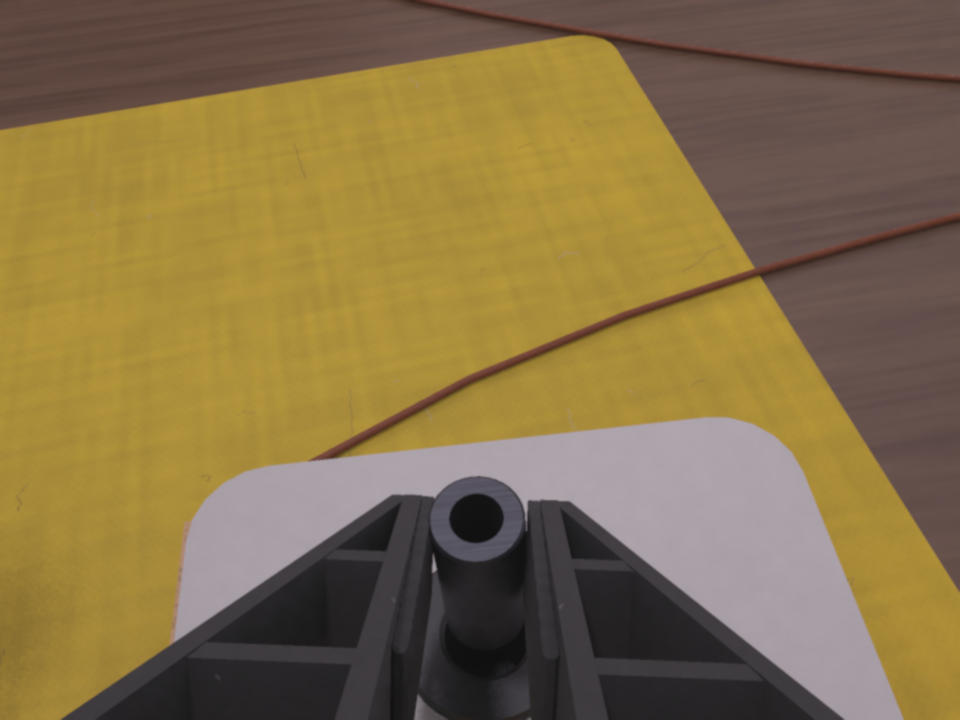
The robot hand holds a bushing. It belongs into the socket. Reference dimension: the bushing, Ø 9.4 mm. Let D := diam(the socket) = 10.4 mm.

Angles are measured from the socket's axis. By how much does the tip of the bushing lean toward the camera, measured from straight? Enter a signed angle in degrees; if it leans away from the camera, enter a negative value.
-2°
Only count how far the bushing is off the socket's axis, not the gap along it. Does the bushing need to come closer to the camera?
Yes.
